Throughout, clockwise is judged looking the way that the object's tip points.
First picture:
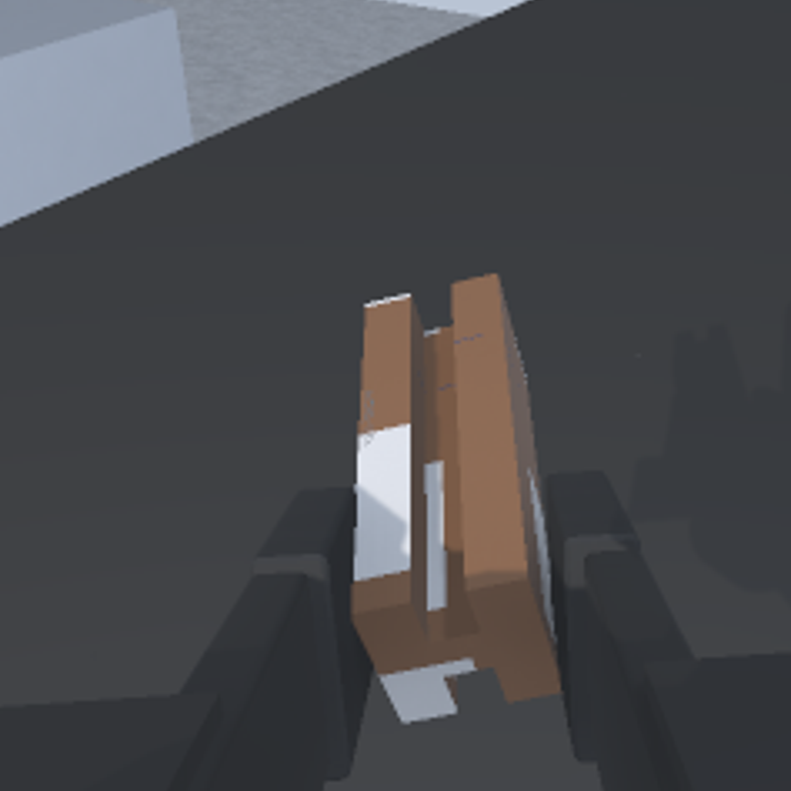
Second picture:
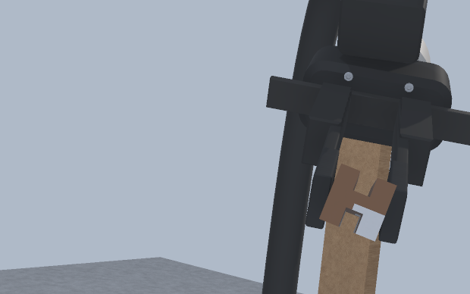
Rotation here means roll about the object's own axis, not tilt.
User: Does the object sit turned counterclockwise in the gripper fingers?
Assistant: yes
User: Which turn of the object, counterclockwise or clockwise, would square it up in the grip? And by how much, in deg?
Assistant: clockwise, 11°
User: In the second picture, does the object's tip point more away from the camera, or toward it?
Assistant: toward
